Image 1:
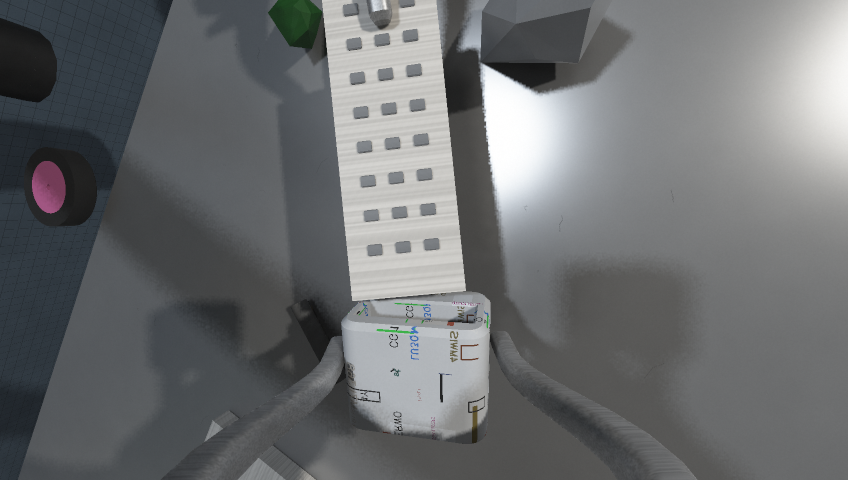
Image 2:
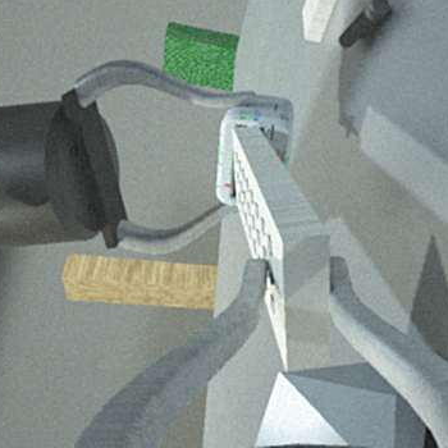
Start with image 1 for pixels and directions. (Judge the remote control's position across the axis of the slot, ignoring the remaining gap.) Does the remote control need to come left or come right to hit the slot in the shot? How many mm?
Right, 2.2 mm
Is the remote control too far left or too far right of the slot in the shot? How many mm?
Left, 2.2 mm
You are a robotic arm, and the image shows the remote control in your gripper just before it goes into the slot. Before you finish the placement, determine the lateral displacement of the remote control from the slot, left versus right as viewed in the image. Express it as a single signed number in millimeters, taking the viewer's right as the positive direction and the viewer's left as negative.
-2.2 mm
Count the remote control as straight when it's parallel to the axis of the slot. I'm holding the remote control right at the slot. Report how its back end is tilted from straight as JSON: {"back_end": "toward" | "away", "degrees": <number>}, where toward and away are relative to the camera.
{"back_end": "away", "degrees": 15}
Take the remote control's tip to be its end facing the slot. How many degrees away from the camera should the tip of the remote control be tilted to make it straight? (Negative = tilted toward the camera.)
15°
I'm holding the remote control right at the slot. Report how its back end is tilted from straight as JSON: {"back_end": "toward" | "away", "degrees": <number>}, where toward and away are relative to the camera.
{"back_end": "away", "degrees": 15}
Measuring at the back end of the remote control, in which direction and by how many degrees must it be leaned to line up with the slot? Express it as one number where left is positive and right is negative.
-4°
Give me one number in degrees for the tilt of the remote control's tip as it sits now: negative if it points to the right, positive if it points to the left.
-4°
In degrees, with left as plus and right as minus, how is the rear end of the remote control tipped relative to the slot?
+4°
